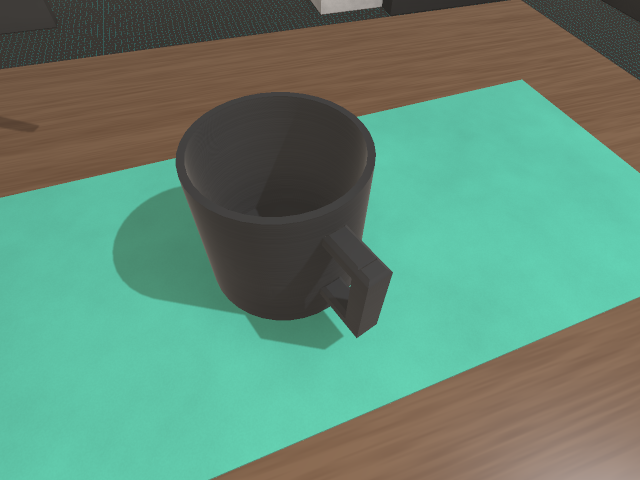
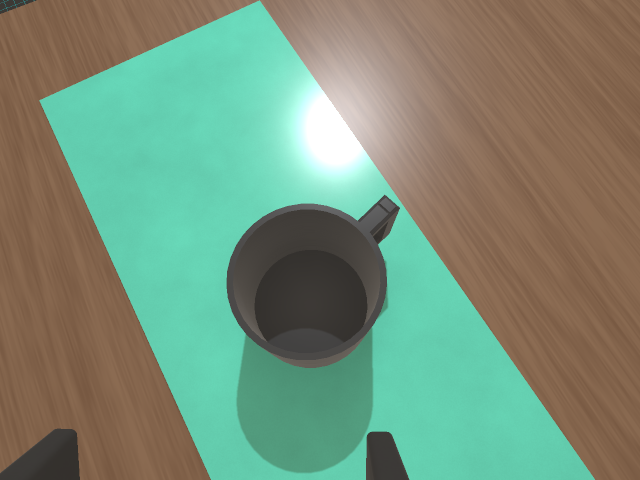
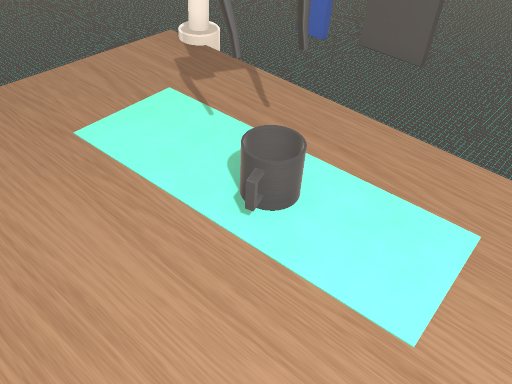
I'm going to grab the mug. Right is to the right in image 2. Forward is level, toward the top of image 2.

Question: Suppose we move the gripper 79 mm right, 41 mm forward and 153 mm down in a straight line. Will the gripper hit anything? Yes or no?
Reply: Yes
